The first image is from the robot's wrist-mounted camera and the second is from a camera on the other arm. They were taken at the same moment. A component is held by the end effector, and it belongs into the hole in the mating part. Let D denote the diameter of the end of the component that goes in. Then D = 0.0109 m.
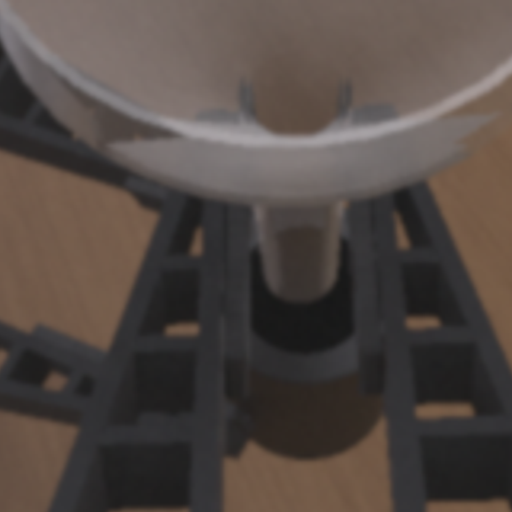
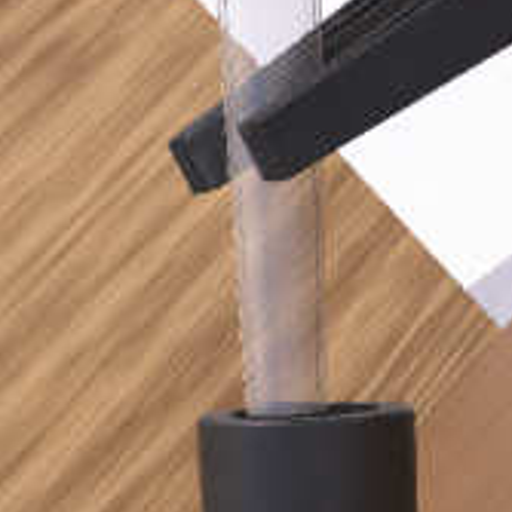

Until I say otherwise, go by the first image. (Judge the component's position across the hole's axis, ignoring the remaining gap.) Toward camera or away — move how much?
2.5 mm toward the camera.

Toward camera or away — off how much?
2.5 mm away from the camera.

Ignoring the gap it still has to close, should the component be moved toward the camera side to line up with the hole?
Yes
